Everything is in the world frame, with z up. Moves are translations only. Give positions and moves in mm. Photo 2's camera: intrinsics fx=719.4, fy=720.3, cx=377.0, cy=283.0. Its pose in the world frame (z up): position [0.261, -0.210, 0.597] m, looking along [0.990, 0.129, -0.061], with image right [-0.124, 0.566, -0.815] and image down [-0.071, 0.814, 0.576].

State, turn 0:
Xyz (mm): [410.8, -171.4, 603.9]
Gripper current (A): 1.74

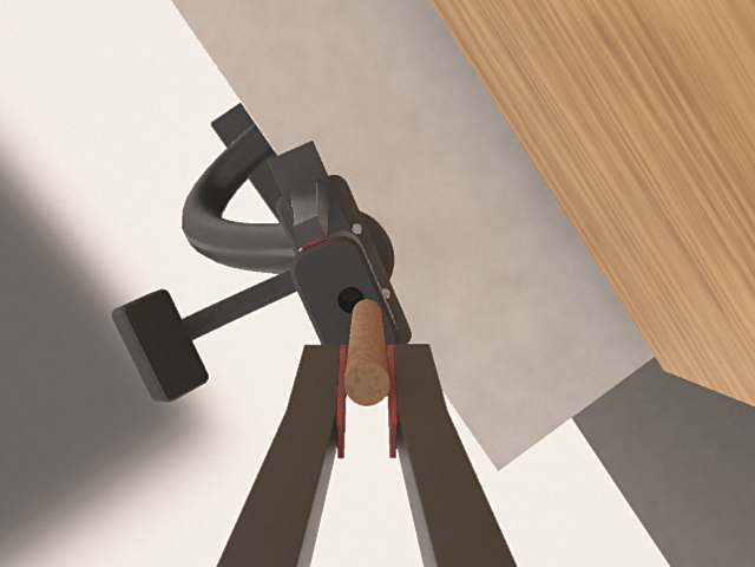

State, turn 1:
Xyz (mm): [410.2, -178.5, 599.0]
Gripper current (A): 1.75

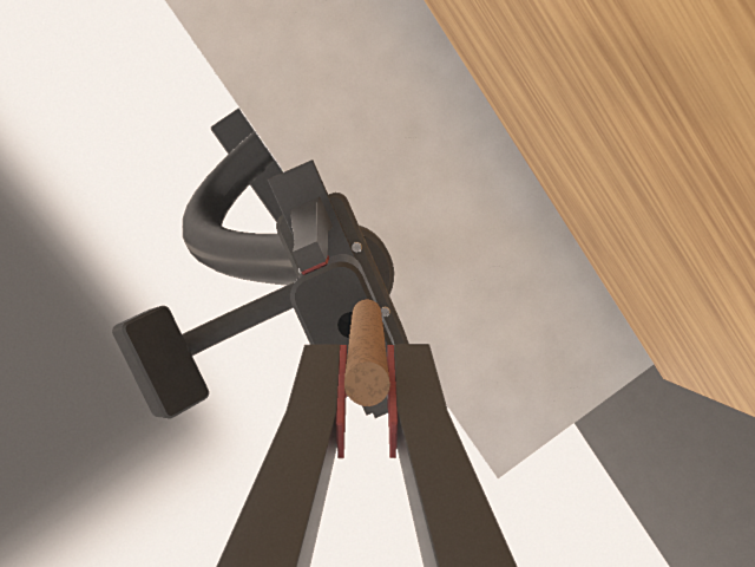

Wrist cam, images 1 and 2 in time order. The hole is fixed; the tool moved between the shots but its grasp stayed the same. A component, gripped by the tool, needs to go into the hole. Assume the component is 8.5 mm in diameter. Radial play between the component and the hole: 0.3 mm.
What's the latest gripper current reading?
1.75 A
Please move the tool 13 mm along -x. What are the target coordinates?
[397.2, -178.5, 599.0]
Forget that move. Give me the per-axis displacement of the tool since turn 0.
[-0.6, -7.1, -4.9]
